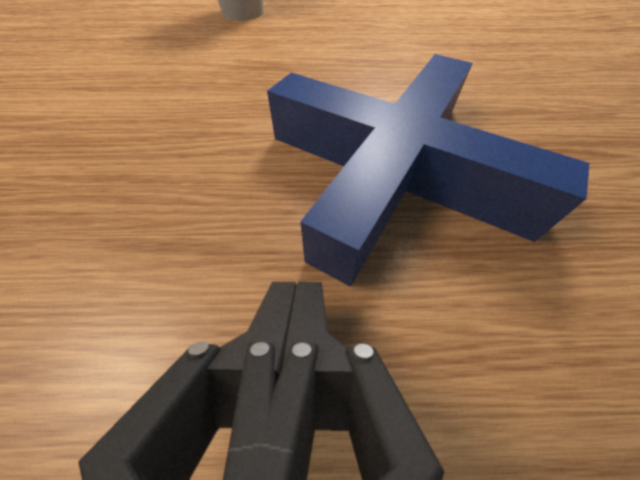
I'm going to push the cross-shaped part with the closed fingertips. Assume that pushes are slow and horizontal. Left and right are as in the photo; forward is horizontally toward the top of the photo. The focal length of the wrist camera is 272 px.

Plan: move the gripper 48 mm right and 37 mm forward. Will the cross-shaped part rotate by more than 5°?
Yes.

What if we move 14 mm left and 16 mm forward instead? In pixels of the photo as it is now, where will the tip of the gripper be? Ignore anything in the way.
(265, 268)

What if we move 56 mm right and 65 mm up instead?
(554, 188)

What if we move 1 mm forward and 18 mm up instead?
(293, 282)
